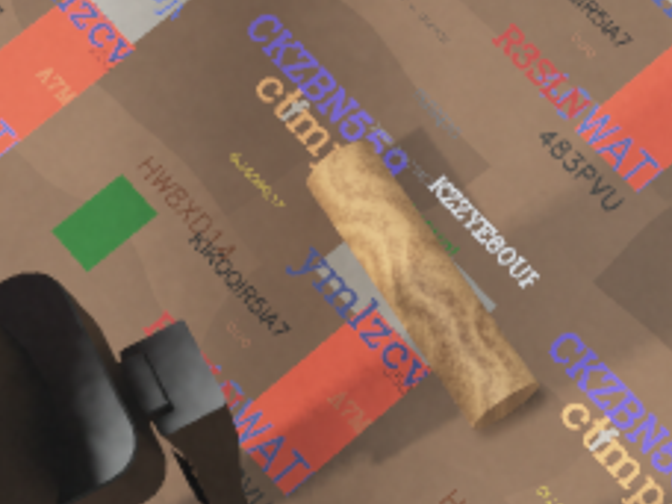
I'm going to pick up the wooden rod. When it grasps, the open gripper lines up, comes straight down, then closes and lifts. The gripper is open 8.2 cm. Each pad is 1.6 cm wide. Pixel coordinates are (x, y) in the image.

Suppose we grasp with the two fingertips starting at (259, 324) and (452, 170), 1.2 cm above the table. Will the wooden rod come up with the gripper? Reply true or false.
true
